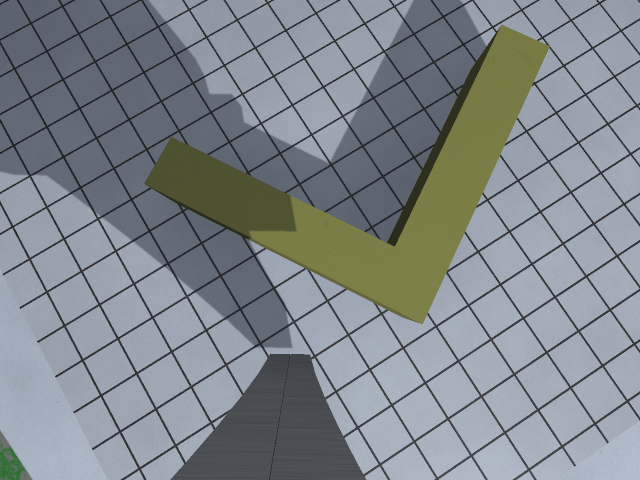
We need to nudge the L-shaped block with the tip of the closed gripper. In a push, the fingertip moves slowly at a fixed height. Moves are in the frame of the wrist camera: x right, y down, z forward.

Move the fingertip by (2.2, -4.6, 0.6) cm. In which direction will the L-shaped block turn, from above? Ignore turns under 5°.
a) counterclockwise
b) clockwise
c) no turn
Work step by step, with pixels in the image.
The push goes from (290, 367) to (352, 235).
In the image, it goes mostly up.
The center of mass is at (372, 197).
The push's line passes through the center of mass.
Pushing up, through the center of mass, slides it with almost no turn.
Answer: c

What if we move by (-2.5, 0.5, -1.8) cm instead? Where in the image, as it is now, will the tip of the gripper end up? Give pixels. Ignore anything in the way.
(201, 403)

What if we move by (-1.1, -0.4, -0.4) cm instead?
(256, 358)
